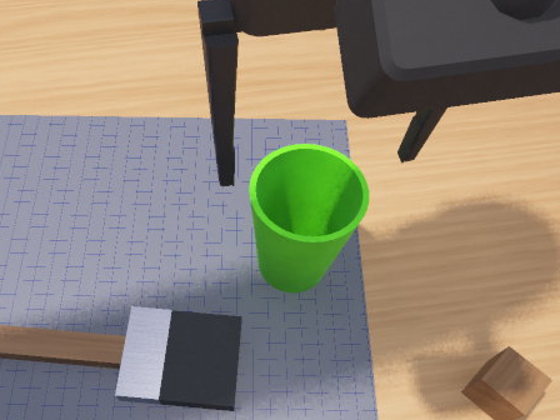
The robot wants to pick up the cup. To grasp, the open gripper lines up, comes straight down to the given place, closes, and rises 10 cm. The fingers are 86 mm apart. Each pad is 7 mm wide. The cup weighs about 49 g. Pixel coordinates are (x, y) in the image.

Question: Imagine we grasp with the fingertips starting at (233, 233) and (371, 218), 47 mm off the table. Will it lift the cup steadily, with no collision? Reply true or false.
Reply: true
